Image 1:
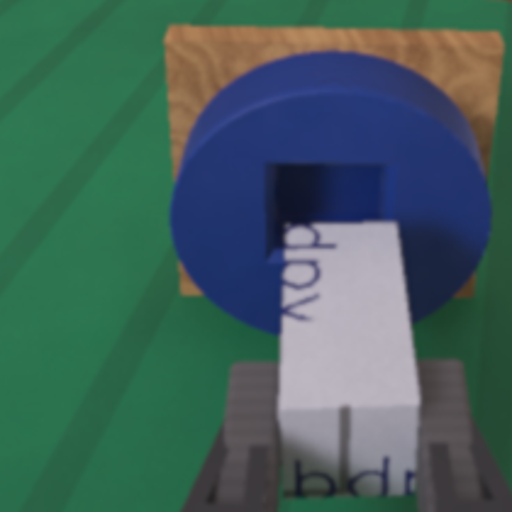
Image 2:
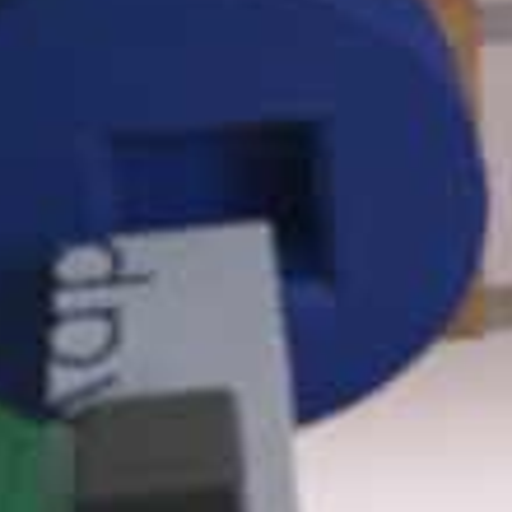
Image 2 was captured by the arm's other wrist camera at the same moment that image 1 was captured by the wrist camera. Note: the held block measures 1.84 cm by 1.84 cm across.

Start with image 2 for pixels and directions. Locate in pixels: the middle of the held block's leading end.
(176, 309)
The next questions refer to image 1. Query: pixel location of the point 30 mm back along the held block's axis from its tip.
(348, 431)
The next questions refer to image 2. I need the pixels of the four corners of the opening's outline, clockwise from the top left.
(95, 148), (311, 129), (324, 294), (119, 312)
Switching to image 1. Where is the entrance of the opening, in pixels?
(329, 214)
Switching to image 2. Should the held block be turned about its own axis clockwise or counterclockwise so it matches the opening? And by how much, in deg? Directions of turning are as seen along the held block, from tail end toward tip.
clockwise, 1°
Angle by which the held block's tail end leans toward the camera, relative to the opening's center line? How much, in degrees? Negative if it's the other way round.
-1
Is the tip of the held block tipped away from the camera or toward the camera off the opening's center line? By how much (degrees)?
toward, 1°
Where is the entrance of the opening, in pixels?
(212, 223)
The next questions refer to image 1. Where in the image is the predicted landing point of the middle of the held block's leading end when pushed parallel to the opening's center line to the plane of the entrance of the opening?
(340, 230)
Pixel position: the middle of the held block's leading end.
(341, 265)
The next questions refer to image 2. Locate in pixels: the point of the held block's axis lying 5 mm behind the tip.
(177, 354)
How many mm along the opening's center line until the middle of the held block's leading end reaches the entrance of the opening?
8.2 mm
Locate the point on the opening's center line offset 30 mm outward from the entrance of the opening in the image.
(226, 502)
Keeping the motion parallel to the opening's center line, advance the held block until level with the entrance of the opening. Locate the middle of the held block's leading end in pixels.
(175, 244)
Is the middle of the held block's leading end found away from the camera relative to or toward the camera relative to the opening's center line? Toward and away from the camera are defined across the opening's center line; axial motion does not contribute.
away
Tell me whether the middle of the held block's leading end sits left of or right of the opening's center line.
left
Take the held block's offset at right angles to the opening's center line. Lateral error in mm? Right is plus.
-3.6 mm
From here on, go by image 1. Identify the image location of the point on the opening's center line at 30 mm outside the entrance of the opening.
(328, 360)
